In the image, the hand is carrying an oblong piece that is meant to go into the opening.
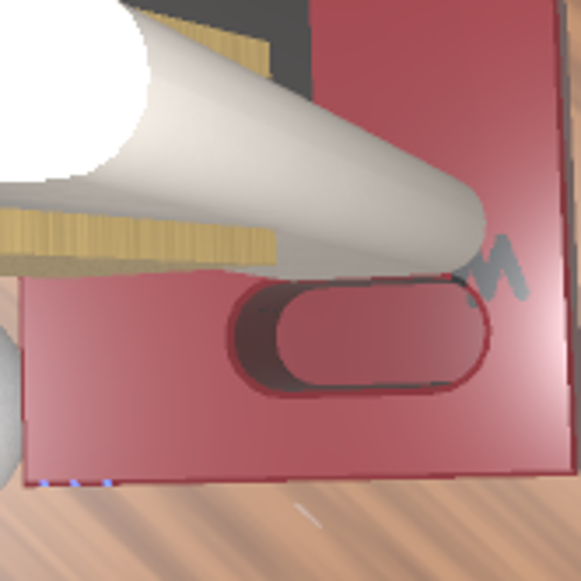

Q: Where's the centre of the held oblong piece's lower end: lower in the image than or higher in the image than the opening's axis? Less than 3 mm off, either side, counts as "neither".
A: Higher

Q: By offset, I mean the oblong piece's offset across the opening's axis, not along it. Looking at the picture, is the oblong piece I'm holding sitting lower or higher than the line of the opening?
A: higher

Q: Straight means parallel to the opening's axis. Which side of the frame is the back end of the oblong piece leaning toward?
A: Left

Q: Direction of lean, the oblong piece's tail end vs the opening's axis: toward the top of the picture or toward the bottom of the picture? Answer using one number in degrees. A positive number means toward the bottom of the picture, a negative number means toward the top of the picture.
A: -1
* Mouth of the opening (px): [356, 334]
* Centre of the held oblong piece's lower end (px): [364, 228]
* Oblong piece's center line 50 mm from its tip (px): [240, 190]
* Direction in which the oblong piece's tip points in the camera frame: [0.27, 0.06, 0.96]

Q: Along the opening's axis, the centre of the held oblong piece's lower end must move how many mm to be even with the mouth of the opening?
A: Unclear when looking along the axis: probably 0 to 12 mm. A look from the side would help.
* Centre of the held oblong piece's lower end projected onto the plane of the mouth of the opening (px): [371, 231]
